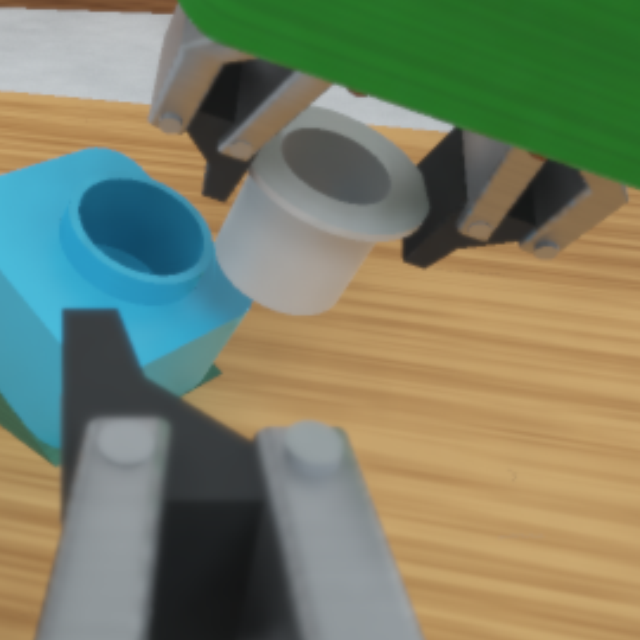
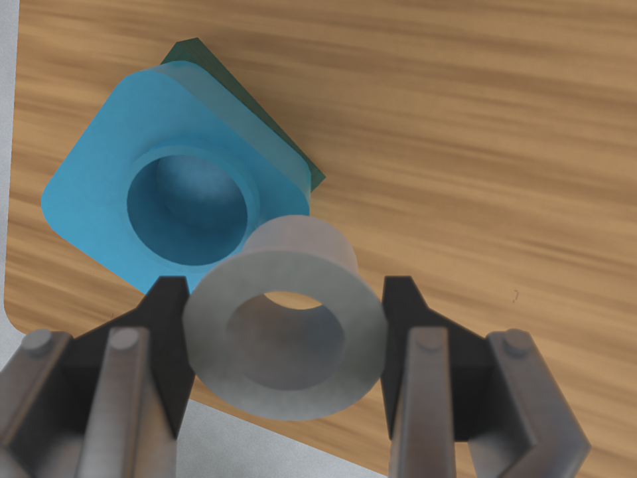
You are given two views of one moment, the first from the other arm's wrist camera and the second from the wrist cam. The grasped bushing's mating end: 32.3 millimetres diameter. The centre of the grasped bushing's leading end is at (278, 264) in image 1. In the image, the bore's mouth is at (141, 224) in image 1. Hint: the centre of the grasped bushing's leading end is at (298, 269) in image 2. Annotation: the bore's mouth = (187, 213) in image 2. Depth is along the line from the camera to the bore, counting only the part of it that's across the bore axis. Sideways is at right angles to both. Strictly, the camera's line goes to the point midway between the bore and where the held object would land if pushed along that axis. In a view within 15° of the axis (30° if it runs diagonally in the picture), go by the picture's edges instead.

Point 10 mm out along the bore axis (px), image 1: (155, 197)
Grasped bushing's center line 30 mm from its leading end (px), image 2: (285, 337)
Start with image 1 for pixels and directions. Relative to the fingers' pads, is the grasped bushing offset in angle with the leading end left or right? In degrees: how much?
Right, 2.8 degrees
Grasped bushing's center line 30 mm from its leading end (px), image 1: (332, 171)
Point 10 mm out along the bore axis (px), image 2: (177, 228)
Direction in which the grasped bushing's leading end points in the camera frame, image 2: [0.05, -0.42, 0.91]
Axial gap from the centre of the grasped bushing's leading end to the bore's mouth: 11.6 mm
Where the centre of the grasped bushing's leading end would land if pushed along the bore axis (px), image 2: (300, 250)
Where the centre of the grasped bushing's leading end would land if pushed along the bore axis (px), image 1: (257, 295)
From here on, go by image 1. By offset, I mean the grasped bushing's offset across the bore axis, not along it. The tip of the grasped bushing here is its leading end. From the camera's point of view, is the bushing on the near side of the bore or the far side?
The near side.
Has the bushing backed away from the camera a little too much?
No
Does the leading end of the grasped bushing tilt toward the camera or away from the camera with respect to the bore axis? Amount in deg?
0.0 degrees
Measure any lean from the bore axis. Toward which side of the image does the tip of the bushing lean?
Right
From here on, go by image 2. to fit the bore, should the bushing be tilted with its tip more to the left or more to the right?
left
